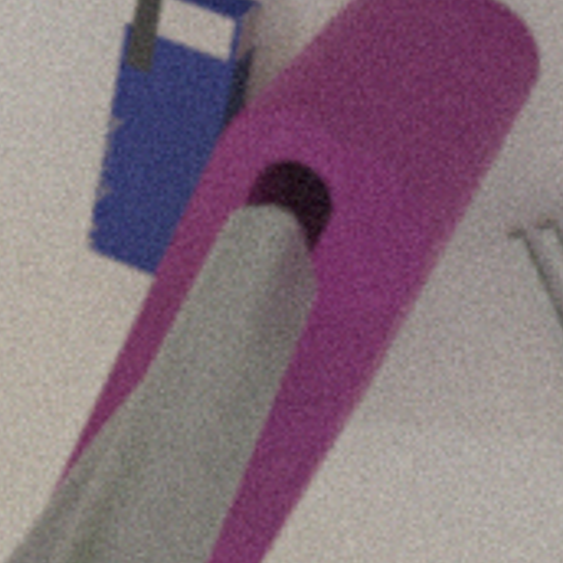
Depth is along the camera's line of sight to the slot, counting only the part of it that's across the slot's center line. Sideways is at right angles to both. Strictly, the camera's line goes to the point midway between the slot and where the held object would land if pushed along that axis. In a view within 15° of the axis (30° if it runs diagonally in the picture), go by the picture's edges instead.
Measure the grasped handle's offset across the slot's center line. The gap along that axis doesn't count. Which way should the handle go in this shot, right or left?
It should go left.
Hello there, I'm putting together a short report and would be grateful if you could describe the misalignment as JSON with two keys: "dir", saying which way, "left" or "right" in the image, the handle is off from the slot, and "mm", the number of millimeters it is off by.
{"dir": "right", "mm": 1}
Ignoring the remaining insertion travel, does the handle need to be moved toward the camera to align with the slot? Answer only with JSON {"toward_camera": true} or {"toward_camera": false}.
{"toward_camera": false}
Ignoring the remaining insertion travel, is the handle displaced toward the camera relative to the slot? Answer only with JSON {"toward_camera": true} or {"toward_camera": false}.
{"toward_camera": true}
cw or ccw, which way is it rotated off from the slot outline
ccw
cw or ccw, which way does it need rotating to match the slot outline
cw
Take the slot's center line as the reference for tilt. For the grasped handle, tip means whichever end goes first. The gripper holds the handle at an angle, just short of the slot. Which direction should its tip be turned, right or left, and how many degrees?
Right, 9 degrees
